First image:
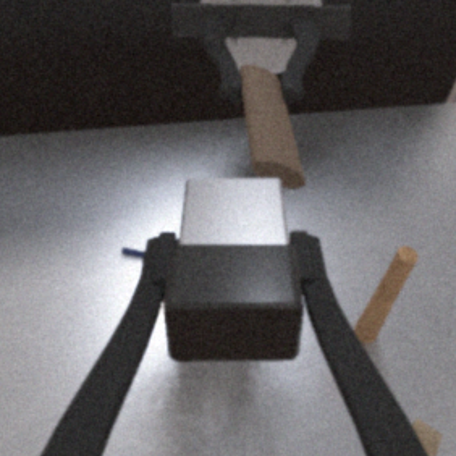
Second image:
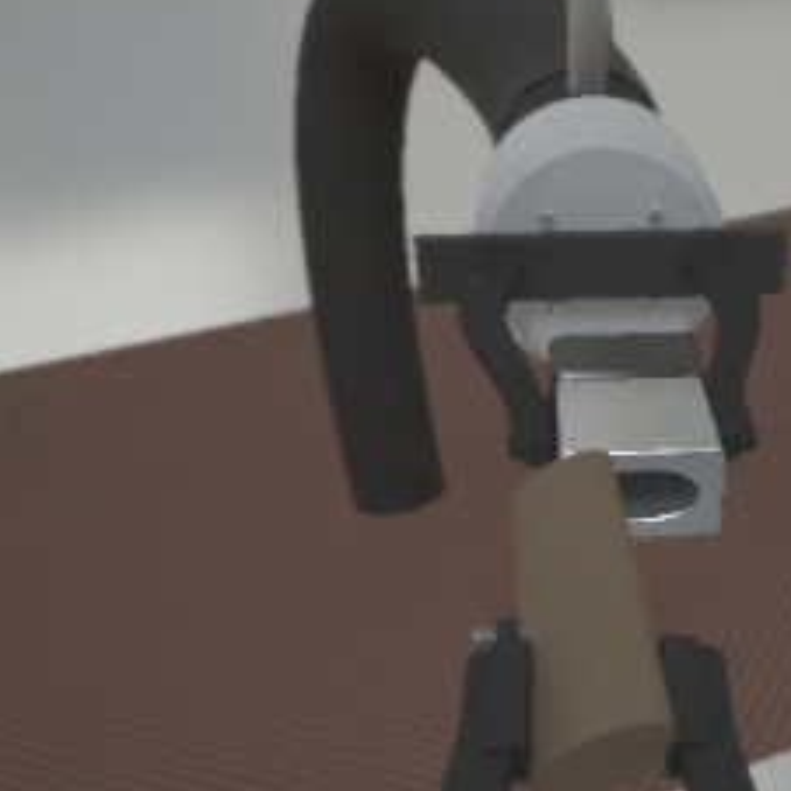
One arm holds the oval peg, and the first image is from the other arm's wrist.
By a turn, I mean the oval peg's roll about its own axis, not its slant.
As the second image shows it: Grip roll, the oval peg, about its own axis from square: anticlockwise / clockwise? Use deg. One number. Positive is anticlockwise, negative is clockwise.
+29

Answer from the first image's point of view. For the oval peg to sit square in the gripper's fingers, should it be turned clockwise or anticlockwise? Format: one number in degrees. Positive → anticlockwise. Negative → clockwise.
+29

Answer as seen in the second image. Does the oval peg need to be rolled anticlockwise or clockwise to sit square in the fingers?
Clockwise

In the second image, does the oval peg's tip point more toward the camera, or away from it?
Away

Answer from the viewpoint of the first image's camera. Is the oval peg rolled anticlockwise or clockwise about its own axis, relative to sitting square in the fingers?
Clockwise
